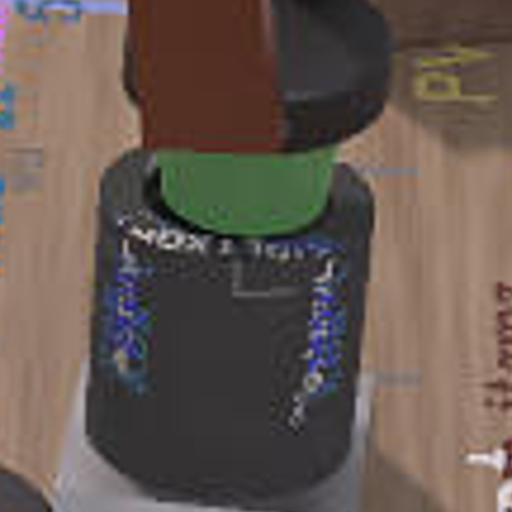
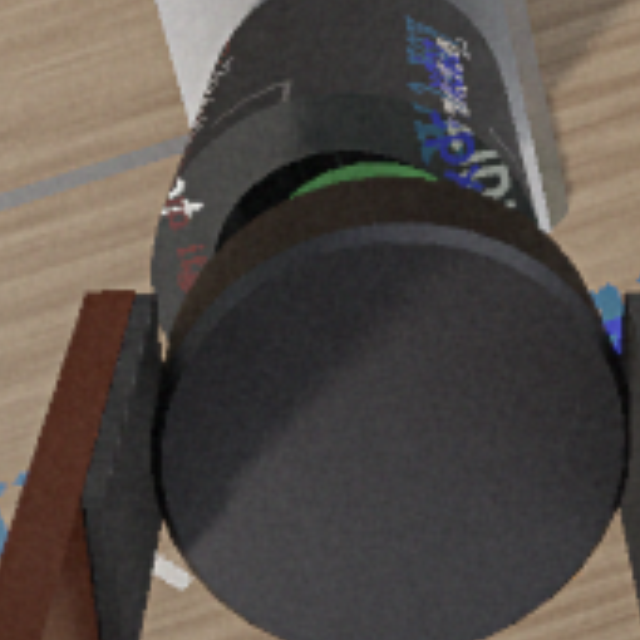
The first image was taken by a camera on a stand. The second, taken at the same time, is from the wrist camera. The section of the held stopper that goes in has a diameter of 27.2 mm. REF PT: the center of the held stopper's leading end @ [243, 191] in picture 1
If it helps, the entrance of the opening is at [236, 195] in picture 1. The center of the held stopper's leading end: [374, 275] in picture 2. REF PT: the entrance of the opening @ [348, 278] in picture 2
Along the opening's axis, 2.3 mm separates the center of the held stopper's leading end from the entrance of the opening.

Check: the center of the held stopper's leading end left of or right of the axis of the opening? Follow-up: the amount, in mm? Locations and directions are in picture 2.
right, 2.6 mm
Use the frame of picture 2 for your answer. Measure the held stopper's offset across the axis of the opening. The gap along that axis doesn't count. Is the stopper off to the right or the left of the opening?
It's off to the right.
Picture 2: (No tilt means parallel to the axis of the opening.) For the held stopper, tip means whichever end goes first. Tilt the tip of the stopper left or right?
Right
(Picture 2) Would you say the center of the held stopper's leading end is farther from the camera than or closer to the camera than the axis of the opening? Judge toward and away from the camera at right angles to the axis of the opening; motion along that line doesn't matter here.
closer
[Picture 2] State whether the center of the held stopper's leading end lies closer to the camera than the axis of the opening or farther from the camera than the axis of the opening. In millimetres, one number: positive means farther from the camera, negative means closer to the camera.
-1.8
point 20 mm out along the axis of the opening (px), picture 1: [247, 72]
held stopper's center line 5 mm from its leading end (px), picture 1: [246, 162]
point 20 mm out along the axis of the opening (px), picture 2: [341, 404]
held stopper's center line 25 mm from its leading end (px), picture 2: [393, 435]
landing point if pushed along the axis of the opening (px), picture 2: [374, 263]
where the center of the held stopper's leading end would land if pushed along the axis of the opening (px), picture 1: [242, 205]
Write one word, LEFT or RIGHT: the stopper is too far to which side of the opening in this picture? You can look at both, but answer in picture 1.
RIGHT
